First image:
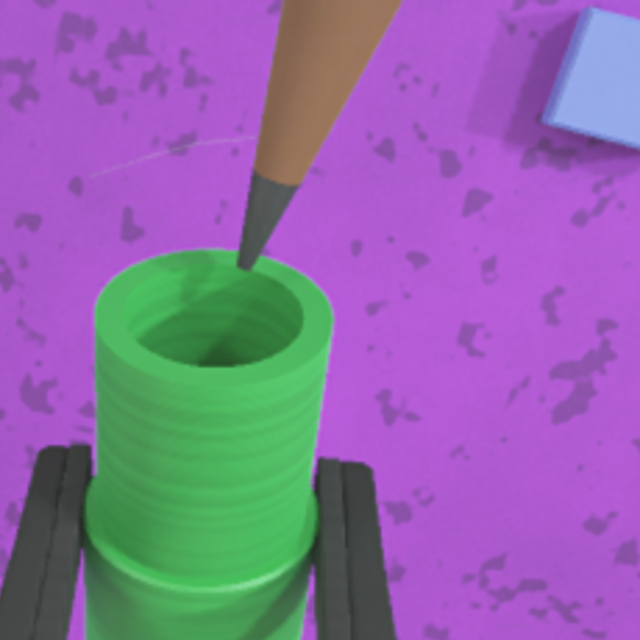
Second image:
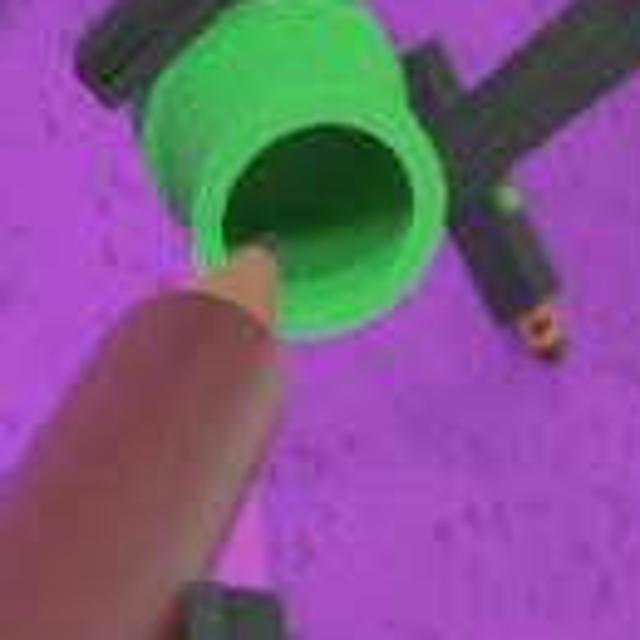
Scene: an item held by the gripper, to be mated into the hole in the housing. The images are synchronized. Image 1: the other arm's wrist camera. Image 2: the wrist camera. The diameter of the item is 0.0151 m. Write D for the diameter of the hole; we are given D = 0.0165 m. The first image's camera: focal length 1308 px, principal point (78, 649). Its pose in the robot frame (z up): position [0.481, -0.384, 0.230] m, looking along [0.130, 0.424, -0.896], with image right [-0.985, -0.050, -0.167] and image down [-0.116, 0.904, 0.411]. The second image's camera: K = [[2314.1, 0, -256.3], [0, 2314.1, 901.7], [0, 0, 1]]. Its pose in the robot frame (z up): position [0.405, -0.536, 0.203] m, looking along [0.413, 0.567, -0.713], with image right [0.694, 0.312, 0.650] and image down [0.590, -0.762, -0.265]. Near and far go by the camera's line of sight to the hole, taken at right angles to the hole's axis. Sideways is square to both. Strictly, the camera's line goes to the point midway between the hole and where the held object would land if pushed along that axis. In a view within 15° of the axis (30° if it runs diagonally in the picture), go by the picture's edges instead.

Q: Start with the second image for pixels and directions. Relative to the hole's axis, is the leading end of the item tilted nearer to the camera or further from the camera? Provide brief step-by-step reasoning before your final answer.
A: Leading end at (269, 241)
50 mm back along its center line: (142, 467)
If it were straight, that would be at (381, 505)
The difference has a component of 118.8 px nearer to the camera
At about 12.74 px/mm, that's 118.8 / 12.74 = 9.3 mm
Its back end leans asin(9.3 / 50) = 11° that way, so its leading end points further from the camera
Answer: further

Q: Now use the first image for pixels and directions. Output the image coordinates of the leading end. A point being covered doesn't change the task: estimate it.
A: (243, 267)

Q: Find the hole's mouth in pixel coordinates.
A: (213, 313)

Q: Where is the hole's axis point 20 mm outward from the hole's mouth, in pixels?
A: (227, 99)

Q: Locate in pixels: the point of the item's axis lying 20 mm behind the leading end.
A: (324, 41)

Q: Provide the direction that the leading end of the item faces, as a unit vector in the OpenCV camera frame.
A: [-0.26, 0.76, 0.60]

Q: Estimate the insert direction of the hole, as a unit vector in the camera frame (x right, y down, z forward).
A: [0.02, 0.67, 0.75]

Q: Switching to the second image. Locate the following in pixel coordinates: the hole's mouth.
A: (317, 218)

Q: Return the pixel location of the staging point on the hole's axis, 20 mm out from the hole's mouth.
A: (360, 307)

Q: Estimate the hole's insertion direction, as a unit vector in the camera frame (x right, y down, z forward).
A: [0.03, -0.59, 0.80]

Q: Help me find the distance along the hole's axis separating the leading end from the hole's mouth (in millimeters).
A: 2.5 mm

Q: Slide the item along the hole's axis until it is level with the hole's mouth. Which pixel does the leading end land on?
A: (264, 230)

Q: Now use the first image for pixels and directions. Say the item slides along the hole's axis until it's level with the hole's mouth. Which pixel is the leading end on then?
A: (241, 291)

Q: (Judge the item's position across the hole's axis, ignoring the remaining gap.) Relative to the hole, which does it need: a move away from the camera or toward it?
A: toward
